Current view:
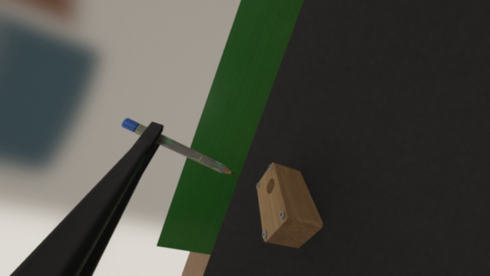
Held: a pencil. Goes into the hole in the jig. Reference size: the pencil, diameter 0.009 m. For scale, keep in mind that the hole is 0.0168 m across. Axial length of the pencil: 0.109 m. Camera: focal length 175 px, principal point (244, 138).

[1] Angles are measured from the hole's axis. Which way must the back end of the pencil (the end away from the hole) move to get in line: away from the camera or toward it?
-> Away from the camera
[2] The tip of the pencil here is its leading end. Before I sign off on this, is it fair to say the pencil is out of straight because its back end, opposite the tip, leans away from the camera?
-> No
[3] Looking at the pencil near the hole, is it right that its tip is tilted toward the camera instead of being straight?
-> No
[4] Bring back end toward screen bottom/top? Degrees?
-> Toward screen bottom, 9°
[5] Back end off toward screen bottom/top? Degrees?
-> Toward screen top, 9°
